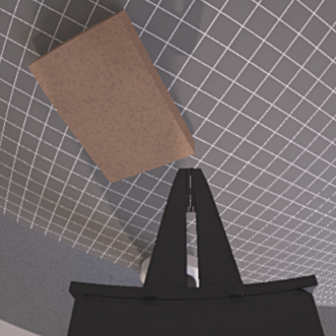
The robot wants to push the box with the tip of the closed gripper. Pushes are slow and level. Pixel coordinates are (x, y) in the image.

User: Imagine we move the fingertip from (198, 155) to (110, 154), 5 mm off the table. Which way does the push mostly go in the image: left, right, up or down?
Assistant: left

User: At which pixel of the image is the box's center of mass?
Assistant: (114, 105)

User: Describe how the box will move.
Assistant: It slides, and turns clockwise by about 20° (seen from above).
